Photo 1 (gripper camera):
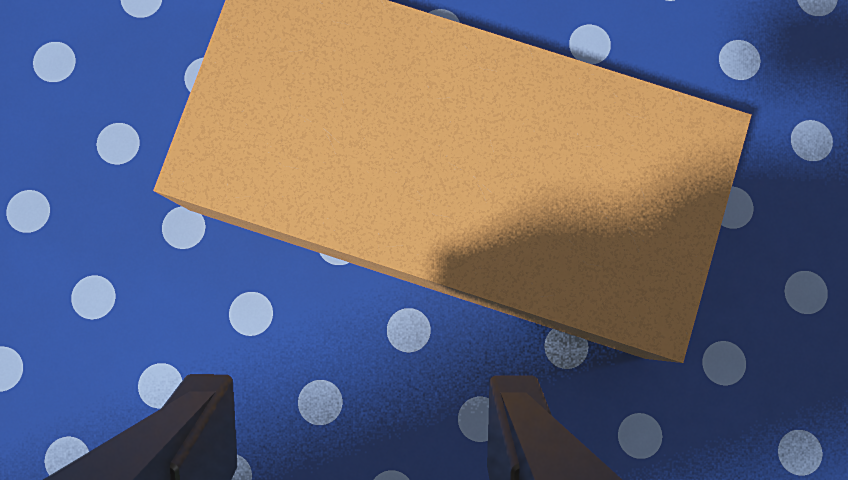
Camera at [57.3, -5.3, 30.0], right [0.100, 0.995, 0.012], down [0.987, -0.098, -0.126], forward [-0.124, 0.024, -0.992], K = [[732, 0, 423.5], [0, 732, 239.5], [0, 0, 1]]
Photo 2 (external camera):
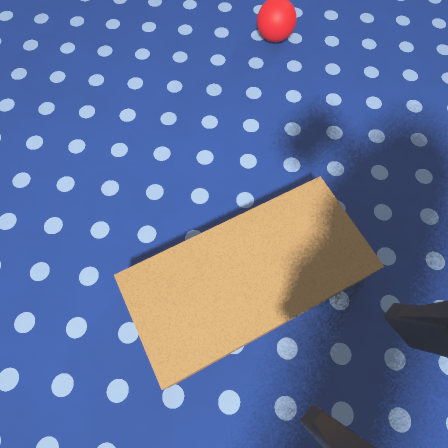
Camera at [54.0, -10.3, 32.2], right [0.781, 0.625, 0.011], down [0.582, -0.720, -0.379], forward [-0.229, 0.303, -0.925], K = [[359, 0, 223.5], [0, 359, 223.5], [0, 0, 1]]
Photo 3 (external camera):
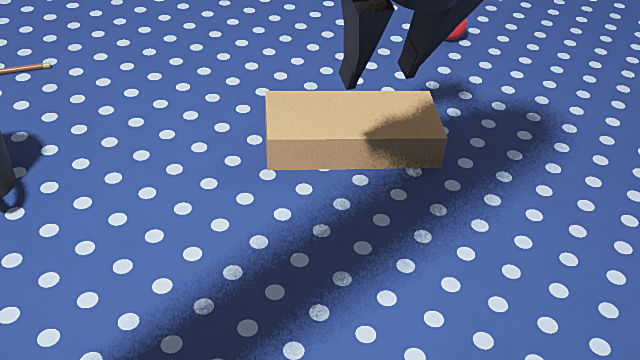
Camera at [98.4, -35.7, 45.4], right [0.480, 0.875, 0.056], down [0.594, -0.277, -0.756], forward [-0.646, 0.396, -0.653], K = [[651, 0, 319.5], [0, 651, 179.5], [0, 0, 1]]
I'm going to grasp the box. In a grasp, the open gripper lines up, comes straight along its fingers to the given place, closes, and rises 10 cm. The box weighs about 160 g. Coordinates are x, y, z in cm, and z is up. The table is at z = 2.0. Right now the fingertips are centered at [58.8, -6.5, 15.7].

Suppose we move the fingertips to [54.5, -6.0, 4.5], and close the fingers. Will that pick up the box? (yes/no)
no

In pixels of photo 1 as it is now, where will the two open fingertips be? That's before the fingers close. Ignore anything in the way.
[321, 255] and [458, 255]
